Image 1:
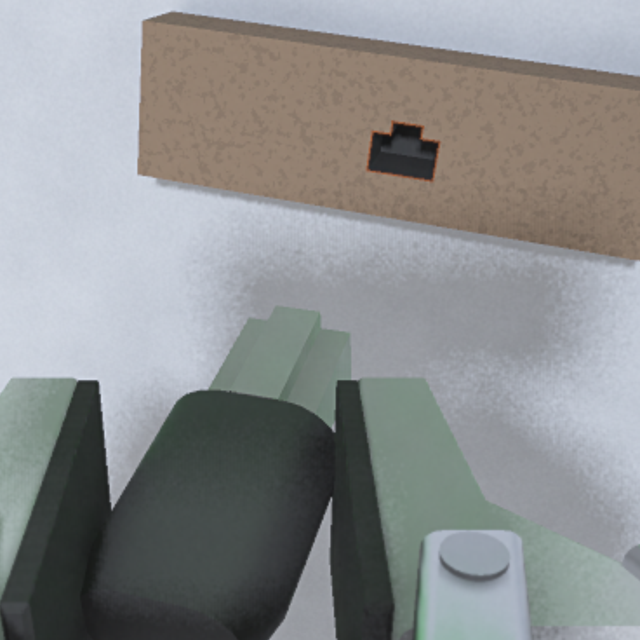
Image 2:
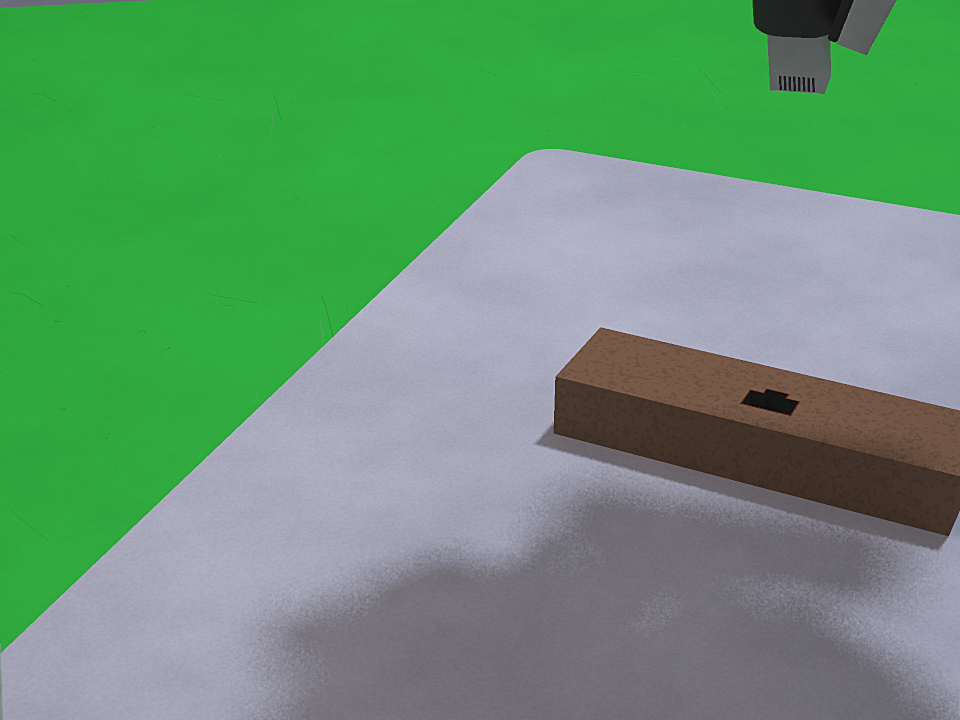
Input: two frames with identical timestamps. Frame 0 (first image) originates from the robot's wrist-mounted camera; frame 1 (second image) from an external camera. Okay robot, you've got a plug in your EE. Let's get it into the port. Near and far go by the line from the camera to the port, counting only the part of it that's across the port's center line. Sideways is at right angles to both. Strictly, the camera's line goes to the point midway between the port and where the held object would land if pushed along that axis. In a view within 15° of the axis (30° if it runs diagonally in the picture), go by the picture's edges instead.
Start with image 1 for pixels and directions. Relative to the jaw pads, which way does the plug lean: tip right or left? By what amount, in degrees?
18 deg right
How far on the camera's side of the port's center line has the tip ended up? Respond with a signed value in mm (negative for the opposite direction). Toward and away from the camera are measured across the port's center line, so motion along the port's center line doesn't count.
-3
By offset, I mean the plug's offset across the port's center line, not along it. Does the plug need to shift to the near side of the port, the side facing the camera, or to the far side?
near
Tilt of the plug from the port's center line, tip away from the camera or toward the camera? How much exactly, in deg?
15 deg toward
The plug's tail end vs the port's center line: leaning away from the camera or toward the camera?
Away
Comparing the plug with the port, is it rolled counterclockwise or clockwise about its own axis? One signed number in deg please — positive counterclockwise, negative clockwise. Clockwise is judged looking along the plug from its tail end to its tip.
5
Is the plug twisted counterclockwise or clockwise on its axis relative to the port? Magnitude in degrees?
5 deg counterclockwise
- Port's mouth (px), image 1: (402, 156)
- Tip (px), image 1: (301, 347)
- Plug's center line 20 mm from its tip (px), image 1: (240, 472)
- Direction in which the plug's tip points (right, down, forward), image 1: [0.32, -0.64, 0.70]
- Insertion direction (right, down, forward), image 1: [0.25, -0.44, 0.86]
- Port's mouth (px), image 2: (770, 402)
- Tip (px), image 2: (800, 84)
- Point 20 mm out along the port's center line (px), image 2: (778, 328)
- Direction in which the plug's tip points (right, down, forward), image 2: [0.15, 0.74, 0.66]
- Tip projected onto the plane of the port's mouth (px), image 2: (766, 408)
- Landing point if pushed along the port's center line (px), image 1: (400, 172)
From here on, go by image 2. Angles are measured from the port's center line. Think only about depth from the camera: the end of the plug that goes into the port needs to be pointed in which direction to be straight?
Toward the camera
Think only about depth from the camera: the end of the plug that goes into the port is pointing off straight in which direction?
Away from the camera
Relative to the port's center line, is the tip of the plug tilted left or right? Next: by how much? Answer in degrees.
7 deg right
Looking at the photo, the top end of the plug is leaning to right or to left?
left
